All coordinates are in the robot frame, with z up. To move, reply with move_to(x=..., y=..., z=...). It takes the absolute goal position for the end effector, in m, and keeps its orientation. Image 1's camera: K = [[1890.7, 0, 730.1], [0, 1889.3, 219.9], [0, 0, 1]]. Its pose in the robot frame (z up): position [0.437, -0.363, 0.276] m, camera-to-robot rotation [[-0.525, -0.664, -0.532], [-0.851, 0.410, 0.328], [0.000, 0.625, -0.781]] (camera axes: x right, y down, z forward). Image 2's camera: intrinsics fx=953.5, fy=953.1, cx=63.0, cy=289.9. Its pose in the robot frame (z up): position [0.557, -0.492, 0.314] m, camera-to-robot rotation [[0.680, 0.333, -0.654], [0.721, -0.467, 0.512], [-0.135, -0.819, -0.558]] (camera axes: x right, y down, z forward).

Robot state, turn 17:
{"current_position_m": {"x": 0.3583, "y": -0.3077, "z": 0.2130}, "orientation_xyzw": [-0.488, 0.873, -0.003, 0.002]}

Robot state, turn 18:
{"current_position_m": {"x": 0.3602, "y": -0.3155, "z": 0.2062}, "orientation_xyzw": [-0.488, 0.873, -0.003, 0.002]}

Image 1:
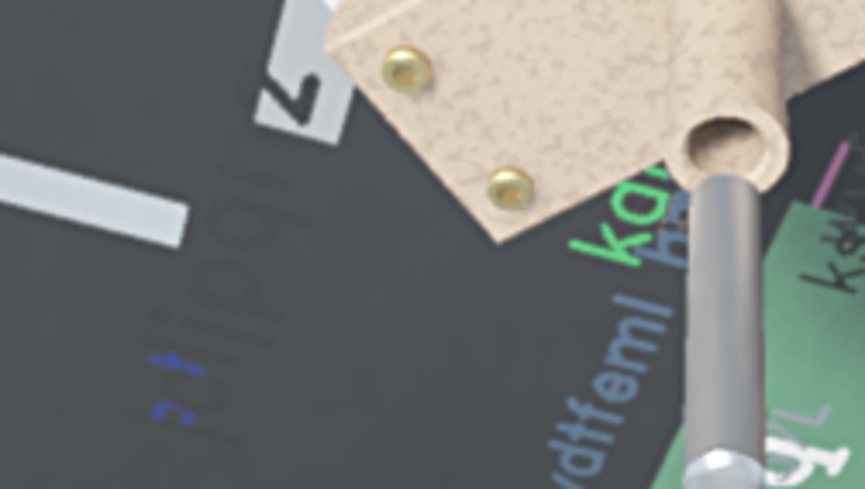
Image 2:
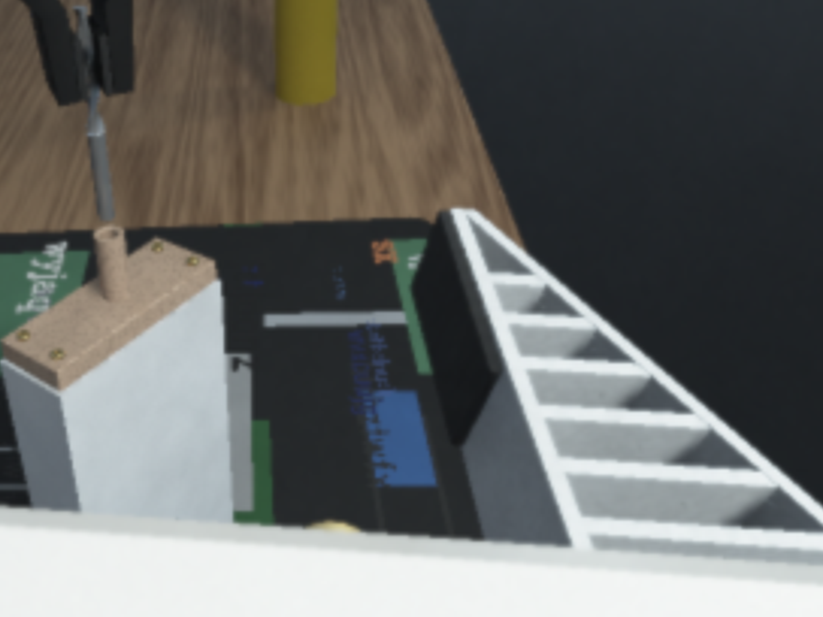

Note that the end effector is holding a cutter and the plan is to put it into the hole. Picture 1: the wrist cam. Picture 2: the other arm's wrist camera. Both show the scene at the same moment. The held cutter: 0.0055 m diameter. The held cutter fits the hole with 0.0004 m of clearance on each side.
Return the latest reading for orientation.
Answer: [-0.488, 0.873, -0.003, 0.002]

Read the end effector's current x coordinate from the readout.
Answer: 0.3602 m
